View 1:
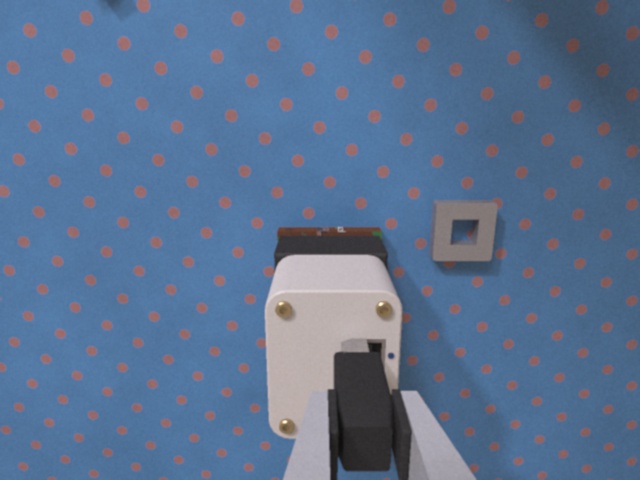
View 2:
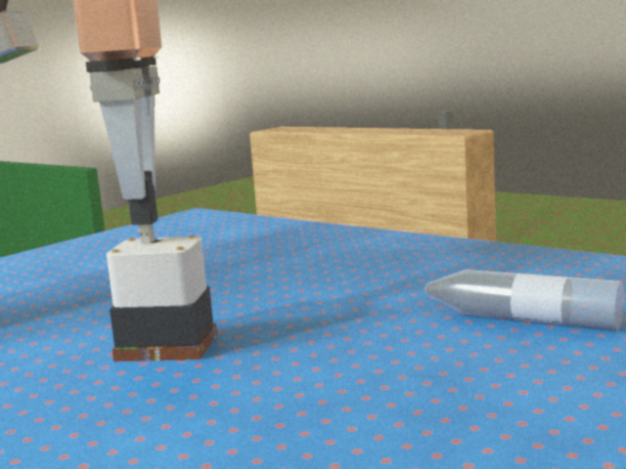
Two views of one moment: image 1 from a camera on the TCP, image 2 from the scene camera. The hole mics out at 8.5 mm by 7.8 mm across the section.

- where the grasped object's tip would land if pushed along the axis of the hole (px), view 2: (147,243)
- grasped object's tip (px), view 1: (353,350)

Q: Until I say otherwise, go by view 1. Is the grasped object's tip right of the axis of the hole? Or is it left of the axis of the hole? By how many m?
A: left, 0.0041 m
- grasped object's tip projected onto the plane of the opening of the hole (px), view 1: (353,349)
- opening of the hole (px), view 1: (368,355)
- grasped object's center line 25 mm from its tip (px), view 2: (142,202)
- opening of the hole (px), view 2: (152,241)

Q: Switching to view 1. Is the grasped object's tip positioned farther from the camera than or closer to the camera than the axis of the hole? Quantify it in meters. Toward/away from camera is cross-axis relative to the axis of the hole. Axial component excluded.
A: closer, 0.0029 m

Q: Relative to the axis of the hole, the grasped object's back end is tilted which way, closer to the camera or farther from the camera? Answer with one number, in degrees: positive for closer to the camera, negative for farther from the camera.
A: 0
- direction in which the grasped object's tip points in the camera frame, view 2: [0.07, 0.97, 0.22]
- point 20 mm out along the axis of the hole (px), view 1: (376,397)
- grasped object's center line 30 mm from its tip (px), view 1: (363,419)
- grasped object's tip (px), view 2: (147,242)

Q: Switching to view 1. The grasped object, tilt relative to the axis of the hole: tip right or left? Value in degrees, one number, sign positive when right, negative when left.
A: 0

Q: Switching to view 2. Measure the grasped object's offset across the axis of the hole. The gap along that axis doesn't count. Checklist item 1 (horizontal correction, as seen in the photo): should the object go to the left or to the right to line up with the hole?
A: Right

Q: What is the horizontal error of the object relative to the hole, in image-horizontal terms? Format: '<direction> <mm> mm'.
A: left 3.5 mm
